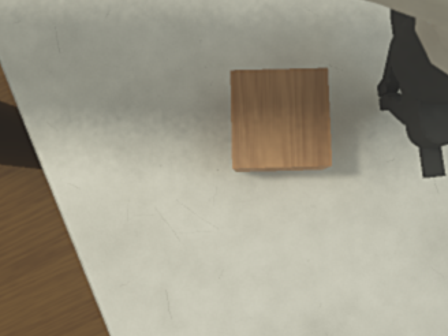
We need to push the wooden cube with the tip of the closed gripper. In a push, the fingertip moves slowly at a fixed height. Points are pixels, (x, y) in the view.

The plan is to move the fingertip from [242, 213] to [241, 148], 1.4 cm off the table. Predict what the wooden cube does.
It slides, and turns clockwise by about 35° (seen from above).
